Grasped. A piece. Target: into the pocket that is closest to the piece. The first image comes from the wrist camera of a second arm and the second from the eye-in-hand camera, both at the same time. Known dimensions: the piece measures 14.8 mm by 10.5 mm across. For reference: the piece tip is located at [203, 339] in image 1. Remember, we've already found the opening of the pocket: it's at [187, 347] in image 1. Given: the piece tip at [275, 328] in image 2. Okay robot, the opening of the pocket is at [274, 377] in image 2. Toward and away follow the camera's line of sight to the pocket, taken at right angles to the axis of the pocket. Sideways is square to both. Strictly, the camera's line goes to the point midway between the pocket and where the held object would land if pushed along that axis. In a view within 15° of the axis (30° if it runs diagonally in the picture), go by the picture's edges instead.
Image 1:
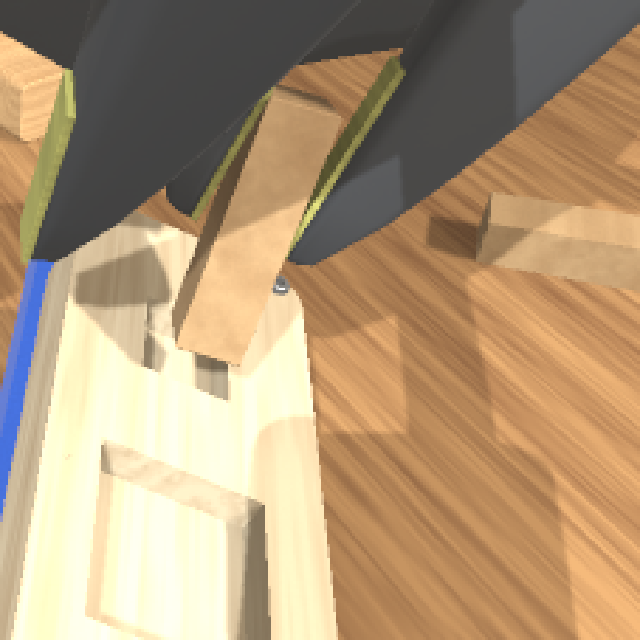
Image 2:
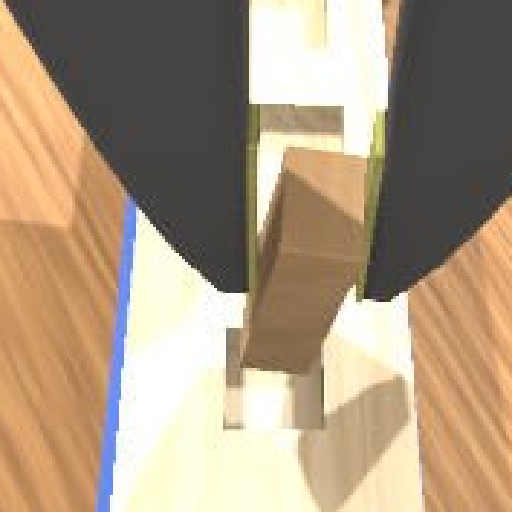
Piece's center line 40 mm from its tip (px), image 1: [299, 98]
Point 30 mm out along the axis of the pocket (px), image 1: [283, 207]
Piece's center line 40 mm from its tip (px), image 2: [325, 202]
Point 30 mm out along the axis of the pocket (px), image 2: [277, 248]
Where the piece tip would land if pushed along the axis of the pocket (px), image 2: [275, 351]

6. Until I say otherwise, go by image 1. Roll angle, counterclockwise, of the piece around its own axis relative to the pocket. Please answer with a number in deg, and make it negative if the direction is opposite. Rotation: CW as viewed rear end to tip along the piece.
-2.6
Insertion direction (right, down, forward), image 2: [-0.08, 0.57, 0.82]

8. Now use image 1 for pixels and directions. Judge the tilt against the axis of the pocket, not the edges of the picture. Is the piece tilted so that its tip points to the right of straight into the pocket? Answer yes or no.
yes

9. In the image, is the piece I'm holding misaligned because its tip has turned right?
Yes
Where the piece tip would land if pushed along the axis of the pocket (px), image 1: [185, 365]

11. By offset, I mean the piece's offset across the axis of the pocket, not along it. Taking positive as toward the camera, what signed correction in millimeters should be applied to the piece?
-5 mm

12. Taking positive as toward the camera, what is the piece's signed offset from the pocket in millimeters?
+5 mm
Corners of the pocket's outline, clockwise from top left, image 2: [226, 327], [322, 328], [325, 430], [223, 430]

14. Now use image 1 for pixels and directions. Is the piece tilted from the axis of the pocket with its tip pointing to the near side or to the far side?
Near side

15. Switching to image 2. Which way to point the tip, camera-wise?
Toward the camera.
